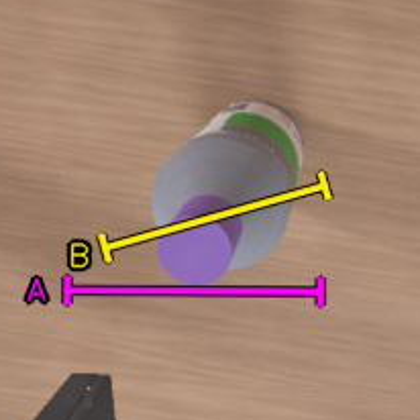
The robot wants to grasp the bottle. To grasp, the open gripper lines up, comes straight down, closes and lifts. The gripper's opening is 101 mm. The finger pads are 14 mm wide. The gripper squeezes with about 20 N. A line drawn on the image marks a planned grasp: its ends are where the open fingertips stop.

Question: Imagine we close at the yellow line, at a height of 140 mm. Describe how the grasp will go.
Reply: It's held firmly, and lifts cleanly.
